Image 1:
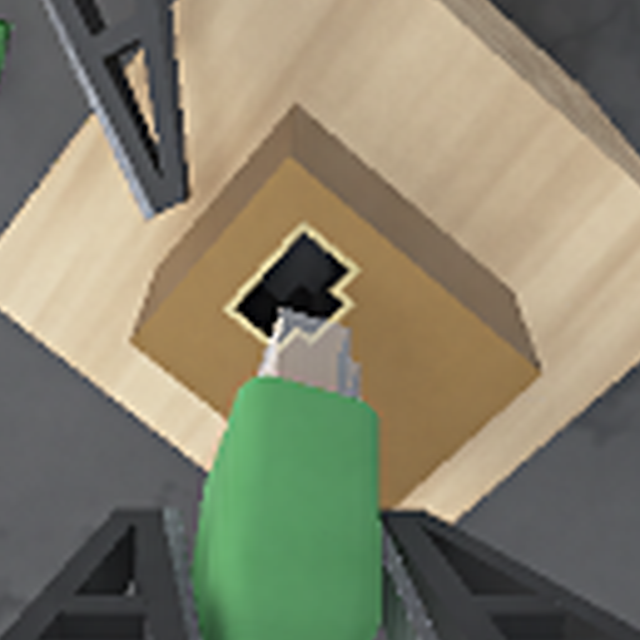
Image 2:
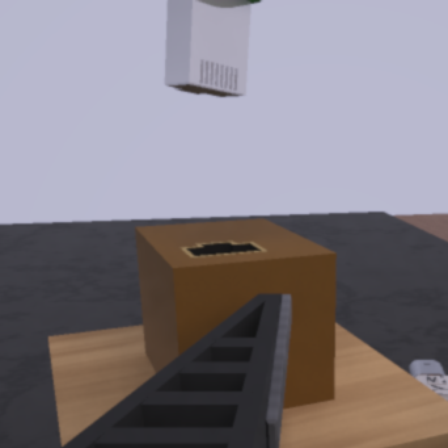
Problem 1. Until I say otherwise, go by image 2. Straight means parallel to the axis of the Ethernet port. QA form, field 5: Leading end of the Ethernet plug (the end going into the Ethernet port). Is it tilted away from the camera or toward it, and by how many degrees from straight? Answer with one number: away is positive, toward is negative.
-6°
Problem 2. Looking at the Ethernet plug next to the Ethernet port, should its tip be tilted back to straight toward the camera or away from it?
Its tip should be tilted back away from the camera.
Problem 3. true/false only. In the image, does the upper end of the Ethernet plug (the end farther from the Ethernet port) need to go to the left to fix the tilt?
true
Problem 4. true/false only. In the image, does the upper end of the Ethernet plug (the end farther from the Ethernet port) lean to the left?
false
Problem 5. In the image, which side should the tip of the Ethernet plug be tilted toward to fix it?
Right
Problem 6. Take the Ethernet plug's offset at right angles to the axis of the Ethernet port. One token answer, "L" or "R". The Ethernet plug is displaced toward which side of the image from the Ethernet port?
L
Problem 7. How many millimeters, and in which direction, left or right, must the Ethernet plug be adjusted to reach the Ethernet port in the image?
1.8 mm, right
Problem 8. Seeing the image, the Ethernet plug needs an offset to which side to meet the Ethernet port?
The right
